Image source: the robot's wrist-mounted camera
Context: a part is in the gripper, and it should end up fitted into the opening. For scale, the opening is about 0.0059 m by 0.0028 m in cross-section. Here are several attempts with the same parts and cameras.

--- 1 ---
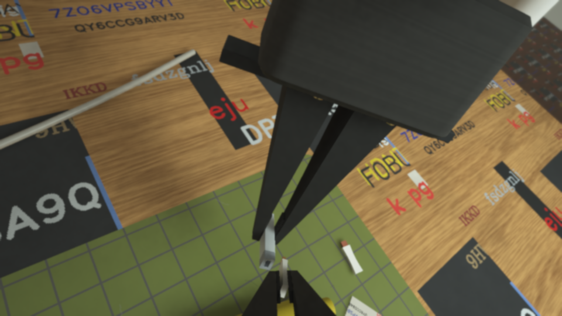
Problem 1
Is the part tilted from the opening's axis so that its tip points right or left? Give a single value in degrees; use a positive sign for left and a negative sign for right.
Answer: -2
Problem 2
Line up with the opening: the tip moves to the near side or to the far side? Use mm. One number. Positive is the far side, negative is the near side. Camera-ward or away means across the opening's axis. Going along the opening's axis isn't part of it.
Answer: 4.3
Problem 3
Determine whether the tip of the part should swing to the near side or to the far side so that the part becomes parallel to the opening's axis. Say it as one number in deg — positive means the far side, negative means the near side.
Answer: -19
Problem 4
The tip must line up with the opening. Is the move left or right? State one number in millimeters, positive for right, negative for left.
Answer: -9.3
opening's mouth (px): (267, 264)
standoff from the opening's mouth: 1.0 mm

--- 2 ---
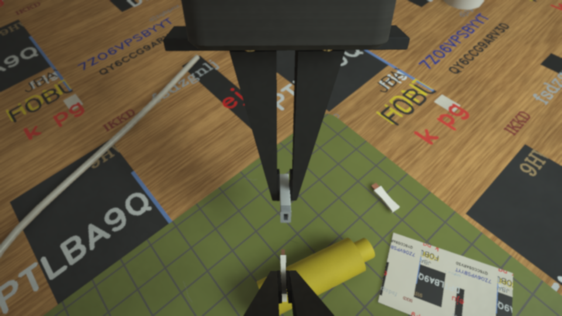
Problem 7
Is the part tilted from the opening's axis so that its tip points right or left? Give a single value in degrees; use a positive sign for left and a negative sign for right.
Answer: -1
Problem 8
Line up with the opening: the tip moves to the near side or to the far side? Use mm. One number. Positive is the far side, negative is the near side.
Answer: 0.2
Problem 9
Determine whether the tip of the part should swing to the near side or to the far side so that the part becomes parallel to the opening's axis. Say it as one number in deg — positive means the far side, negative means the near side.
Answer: 3
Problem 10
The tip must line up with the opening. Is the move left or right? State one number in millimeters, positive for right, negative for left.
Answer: 2.7
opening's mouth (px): (285, 217)
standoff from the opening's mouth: 27.3 mm

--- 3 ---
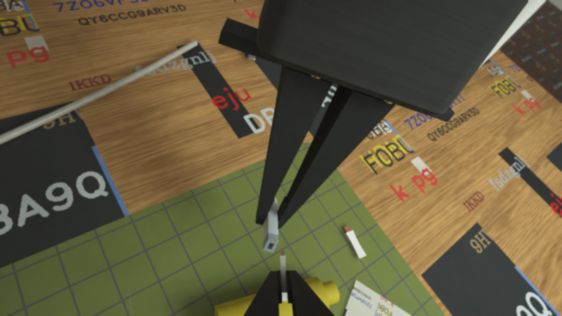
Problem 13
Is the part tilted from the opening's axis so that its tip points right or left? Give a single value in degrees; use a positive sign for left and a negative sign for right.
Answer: 0
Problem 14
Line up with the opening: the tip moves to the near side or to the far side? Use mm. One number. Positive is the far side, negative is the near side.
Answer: 3.7
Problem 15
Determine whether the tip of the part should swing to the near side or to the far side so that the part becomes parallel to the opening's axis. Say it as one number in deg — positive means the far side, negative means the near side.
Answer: 0
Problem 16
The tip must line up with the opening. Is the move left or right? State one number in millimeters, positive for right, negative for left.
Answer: -7.0
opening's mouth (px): (270, 246)
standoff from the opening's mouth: 8.2 mm

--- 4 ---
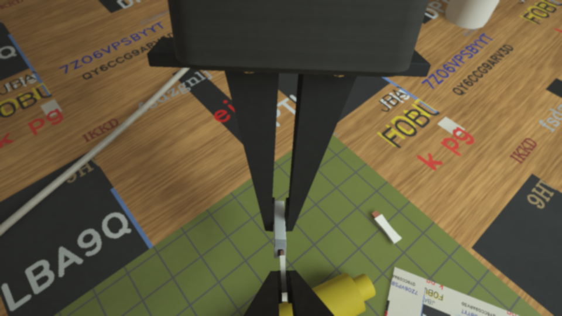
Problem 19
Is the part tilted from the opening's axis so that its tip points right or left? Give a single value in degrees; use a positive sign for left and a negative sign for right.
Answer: 0
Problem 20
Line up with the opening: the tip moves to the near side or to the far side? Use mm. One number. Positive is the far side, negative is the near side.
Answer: -0.1
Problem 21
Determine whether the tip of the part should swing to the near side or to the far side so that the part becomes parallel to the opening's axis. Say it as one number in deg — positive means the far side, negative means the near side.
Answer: 0
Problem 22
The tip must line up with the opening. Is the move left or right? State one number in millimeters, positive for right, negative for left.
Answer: -1.2
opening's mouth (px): (280, 252)
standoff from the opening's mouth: 0.1 mm

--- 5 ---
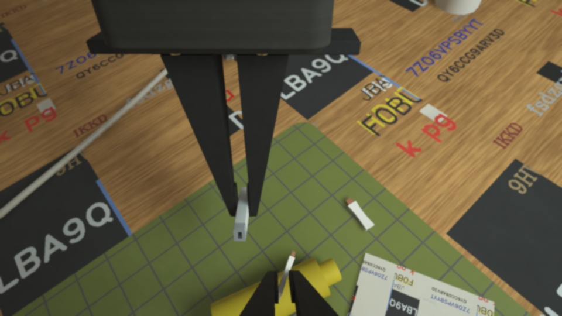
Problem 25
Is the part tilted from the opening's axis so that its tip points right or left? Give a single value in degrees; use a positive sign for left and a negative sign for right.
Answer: -18
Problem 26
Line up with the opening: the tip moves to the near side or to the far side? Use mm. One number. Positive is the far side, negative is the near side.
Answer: -2.4
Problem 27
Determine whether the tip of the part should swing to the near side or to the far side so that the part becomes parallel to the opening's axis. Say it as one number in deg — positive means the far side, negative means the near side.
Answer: 2
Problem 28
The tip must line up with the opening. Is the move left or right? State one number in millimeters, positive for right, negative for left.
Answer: -31.9
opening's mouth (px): (239, 235)
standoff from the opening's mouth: 9.6 mm
